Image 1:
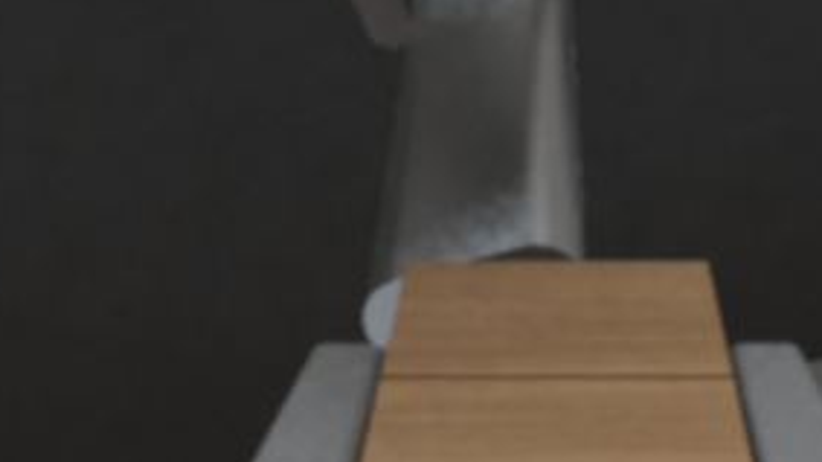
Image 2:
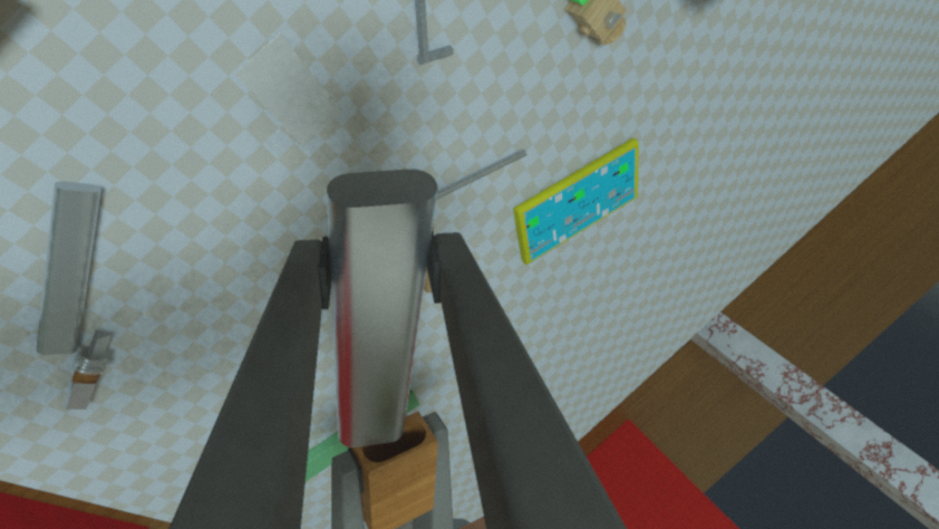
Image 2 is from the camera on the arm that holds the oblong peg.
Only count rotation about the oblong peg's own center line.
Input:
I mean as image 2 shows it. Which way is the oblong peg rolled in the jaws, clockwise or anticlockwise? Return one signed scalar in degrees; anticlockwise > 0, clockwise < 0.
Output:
6

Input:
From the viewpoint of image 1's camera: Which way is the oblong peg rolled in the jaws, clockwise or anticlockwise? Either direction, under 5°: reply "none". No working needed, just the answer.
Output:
Clockwise

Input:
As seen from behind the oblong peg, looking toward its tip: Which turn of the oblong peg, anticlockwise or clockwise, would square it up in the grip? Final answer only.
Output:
Clockwise

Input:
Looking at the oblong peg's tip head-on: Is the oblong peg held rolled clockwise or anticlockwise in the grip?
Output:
Clockwise
